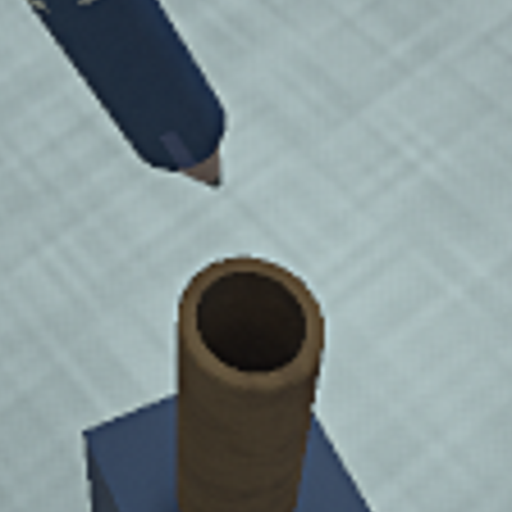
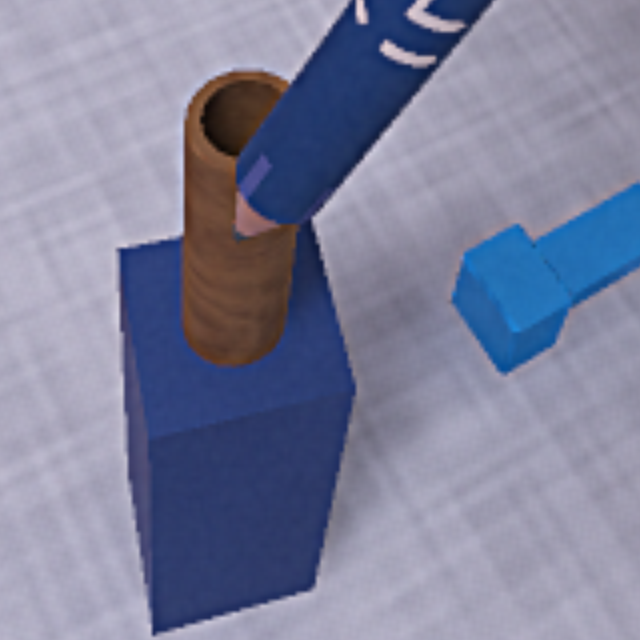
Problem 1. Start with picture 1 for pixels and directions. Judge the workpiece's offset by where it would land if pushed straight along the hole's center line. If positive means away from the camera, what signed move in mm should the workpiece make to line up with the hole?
-15.5 mm

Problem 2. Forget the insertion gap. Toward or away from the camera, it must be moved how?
Toward the camera

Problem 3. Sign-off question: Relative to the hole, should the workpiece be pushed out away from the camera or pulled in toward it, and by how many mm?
In toward the camera, 15.5 mm

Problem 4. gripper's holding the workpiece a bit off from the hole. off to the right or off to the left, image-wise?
to the left

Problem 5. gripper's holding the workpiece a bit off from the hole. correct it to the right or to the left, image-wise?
to the right

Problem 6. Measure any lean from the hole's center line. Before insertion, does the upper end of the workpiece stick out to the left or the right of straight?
left

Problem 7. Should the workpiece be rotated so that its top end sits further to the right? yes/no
yes
